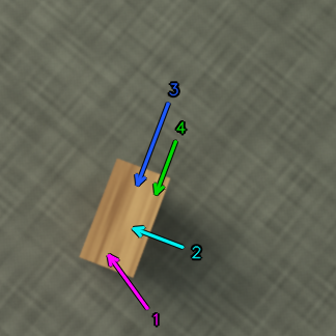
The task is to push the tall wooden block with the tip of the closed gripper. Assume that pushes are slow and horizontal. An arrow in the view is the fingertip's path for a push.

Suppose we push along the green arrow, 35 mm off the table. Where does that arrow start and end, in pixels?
From [175, 141] to [156, 193]

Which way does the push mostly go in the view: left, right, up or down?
down

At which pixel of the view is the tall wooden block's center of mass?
[123, 221]

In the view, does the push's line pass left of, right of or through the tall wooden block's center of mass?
Right of it

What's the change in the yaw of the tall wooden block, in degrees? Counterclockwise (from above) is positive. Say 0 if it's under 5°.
-10
